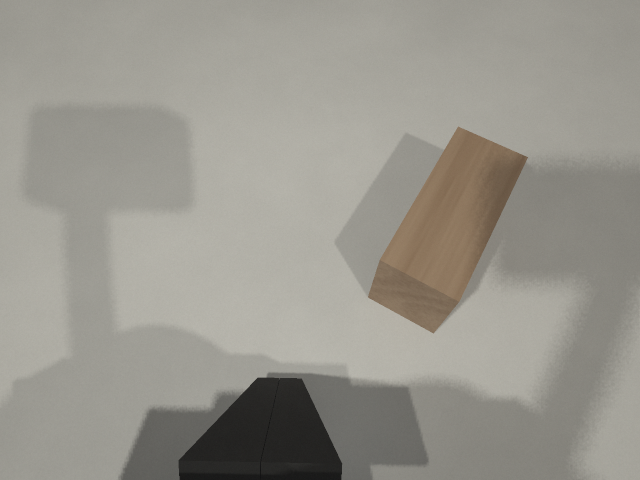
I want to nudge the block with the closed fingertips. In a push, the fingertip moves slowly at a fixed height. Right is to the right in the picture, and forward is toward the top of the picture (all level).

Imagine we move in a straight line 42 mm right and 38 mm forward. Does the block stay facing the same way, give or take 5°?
Yes
